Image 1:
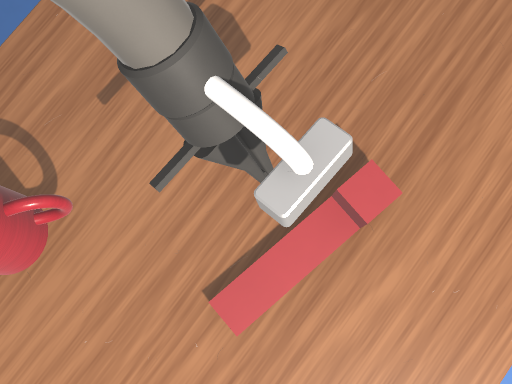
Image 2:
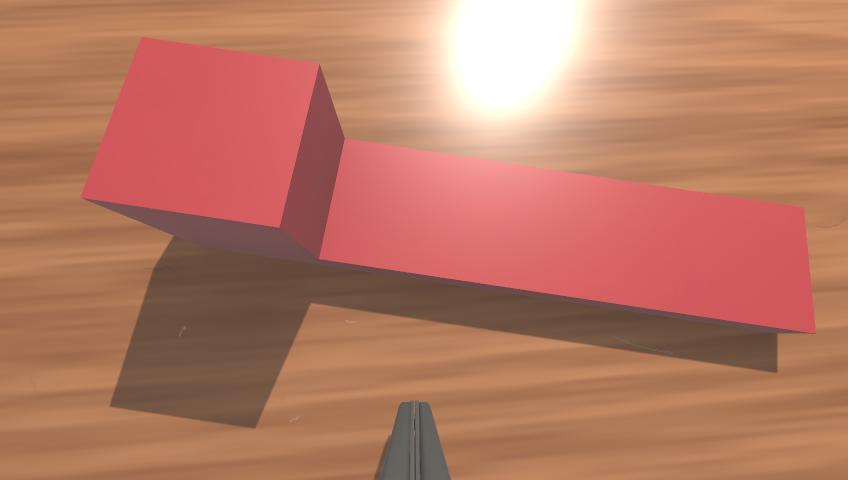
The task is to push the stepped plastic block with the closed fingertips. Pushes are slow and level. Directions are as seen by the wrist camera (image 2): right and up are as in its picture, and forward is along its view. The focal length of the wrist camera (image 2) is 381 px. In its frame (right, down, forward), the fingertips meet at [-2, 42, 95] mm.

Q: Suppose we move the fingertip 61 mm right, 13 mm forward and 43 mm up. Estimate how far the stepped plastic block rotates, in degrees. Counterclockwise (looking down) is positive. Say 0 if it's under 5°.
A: 13

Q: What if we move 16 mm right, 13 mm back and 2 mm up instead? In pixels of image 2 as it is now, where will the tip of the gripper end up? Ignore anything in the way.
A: [487, 428]
